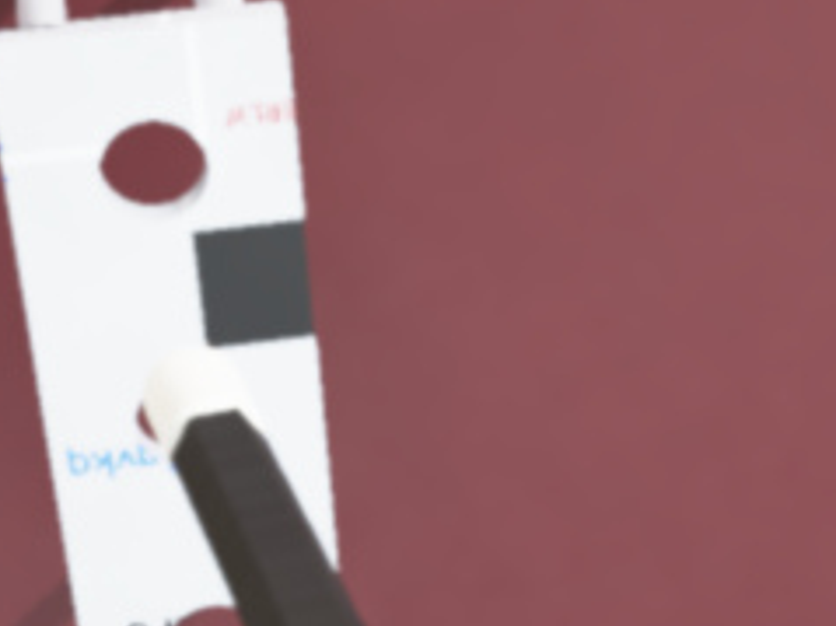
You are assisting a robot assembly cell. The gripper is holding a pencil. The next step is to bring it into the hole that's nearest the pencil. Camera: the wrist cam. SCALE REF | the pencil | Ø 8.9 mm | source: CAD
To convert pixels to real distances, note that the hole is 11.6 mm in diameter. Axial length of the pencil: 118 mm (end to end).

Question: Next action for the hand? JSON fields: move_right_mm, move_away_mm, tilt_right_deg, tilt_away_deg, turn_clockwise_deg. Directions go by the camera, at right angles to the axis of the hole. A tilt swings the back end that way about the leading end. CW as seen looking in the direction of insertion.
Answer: {"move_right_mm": -0.1, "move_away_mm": -3.7, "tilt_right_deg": -8, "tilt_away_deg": 0, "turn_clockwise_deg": 0}
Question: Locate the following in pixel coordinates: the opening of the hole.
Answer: (153, 170)
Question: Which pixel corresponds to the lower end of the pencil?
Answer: (188, 385)
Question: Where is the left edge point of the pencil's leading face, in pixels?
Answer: (151, 394)
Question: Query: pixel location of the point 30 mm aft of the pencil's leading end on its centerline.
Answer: (269, 554)
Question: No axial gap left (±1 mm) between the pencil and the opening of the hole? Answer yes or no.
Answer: No
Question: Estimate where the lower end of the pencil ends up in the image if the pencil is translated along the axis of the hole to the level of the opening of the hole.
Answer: (159, 203)
